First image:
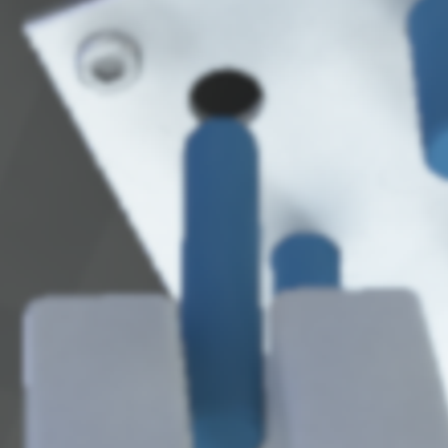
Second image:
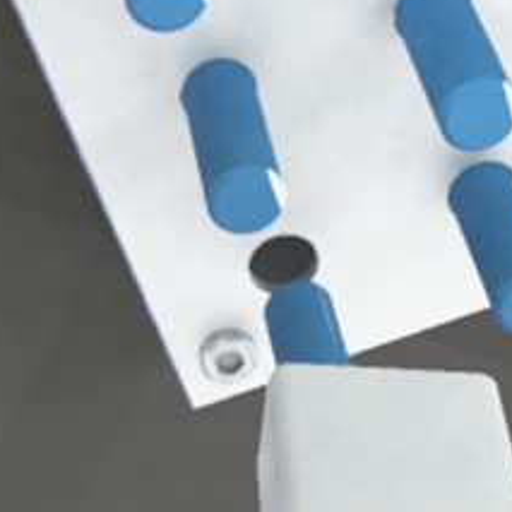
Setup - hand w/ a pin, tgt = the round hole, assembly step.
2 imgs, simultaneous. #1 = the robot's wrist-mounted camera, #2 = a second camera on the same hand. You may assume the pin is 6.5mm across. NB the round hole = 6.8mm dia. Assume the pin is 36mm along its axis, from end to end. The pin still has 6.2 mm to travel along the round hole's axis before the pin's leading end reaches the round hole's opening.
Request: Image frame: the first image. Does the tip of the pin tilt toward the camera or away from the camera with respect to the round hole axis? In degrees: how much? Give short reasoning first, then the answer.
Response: Tip at (220, 145)
30 mm back along its center line: (221, 383)
If it were straight, that would be at (221, 383)
The difference has a component of 0.0 px toward the camera
At about 9.89 px/mm, that's 0.0 / 9.89 = 0.0 mm
Its back end leans asin(0.0 / 30) = 0° that way
Final answer: 0°
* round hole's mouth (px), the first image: (226, 100)
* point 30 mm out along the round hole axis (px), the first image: (227, 326)
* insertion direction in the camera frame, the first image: [0.10, -0.69, 0.72]
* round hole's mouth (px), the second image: (283, 264)
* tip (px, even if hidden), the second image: (297, 306)
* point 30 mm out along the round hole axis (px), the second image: (337, 466)
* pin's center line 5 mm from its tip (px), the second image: (305, 337)
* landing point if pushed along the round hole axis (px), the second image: (287, 268)
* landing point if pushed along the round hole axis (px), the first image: (220, 103)
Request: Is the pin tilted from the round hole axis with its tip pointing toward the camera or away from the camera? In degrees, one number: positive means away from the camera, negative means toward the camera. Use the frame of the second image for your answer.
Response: 0
